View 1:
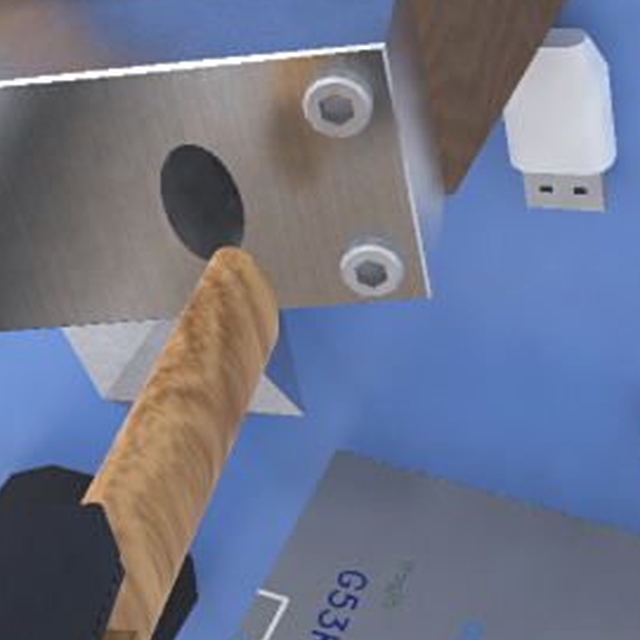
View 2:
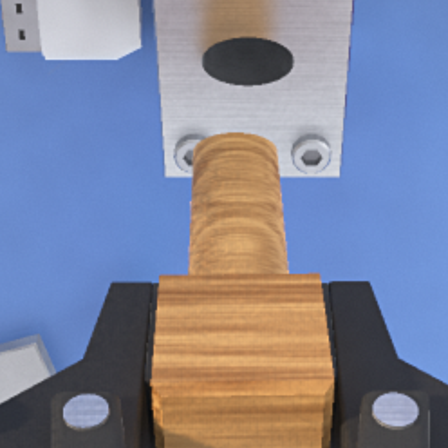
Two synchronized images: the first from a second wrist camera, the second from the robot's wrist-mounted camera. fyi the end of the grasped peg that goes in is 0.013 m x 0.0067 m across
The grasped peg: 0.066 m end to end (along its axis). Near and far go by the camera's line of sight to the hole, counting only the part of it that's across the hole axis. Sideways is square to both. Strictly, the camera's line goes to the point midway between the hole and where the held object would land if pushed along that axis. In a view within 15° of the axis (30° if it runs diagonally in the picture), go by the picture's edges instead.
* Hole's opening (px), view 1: (202, 204)
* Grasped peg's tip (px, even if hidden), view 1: (245, 298)
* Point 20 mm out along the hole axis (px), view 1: (155, 323)
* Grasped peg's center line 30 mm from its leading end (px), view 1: (134, 532)
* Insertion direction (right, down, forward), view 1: [0.04, -0.51, 0.86]
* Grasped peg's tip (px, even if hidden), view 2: (235, 150)
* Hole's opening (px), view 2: (247, 61)
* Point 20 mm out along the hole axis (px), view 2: (248, 130)
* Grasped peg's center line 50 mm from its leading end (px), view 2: (240, 354)
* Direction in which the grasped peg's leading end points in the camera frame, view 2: [-0.03, -0.62, 0.78]
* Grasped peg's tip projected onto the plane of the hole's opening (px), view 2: (235, 100)
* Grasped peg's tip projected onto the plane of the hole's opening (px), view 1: (271, 215)
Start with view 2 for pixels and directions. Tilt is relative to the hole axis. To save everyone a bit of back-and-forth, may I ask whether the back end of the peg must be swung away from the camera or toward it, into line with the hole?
Away
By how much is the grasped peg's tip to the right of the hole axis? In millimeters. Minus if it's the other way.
-2.0
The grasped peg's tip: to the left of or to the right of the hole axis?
Left
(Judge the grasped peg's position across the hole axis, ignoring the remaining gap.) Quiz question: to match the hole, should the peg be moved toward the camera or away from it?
Toward it
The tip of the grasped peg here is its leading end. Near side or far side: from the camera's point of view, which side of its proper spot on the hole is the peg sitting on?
Far side
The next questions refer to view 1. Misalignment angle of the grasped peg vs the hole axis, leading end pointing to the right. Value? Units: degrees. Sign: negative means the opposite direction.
5
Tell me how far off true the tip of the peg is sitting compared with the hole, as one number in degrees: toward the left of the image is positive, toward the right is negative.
-5°
